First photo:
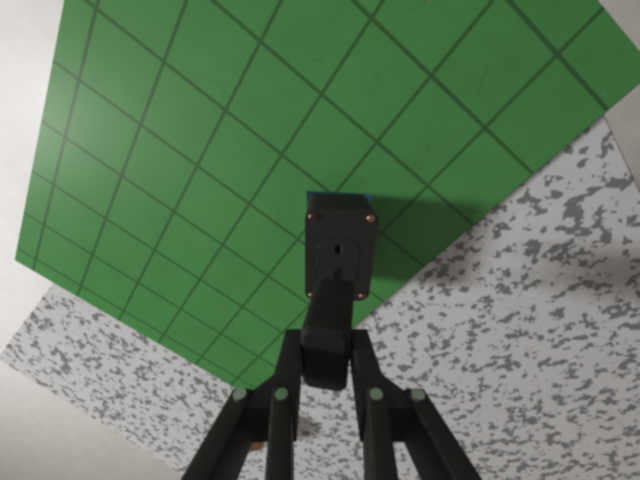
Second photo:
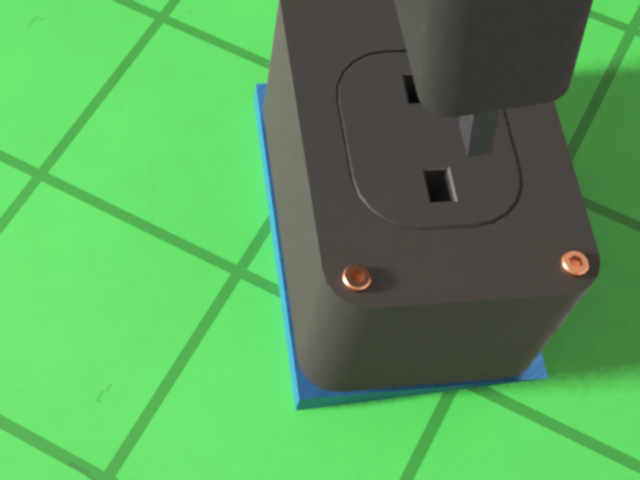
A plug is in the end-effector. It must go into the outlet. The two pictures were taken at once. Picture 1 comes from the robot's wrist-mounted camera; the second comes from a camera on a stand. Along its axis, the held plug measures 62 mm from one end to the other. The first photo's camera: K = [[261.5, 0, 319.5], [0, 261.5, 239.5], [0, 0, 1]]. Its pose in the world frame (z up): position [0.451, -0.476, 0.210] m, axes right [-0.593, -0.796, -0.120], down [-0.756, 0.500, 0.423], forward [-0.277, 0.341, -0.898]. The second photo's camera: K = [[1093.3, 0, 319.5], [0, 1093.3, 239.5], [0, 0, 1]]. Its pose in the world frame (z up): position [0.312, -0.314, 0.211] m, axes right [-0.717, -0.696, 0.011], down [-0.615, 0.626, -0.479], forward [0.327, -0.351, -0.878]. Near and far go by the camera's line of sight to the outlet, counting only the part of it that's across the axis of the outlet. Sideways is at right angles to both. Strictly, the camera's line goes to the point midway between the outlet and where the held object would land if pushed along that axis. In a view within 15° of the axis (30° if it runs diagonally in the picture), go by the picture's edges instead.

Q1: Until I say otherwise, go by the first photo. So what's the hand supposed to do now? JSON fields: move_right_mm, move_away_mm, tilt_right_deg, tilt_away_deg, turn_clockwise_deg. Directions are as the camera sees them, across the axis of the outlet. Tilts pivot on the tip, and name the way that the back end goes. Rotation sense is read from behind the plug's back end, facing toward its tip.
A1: {"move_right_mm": 1.1, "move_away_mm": -5.1, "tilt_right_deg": 10, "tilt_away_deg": 1, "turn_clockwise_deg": 1}

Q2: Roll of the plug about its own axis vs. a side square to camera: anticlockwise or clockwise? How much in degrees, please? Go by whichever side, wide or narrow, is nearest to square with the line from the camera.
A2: Anticlockwise, 7°
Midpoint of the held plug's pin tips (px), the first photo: (338, 286)
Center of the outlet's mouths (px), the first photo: (337, 263)
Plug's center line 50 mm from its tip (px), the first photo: (327, 343)
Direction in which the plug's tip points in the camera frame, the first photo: [0.17, -0.42, 0.89]
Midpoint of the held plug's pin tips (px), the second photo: (460, 86)
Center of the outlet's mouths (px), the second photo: (428, 134)
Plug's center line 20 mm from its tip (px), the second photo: (469, 8)
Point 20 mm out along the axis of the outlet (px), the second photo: (453, 68)
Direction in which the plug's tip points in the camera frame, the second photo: [0.04, 0.47, 0.88]
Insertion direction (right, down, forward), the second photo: [-0.13, 0.49, 0.86]
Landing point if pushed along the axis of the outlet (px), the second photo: (431, 158)
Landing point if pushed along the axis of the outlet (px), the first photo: (336, 269)

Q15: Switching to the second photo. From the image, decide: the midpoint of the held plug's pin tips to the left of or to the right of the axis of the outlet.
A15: Right

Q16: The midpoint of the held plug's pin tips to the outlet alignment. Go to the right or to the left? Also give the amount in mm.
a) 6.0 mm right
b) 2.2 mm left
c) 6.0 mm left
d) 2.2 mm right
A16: b

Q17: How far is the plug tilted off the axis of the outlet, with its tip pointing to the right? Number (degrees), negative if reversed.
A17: 8

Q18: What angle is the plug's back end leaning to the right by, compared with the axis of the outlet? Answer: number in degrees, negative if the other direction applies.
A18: -8
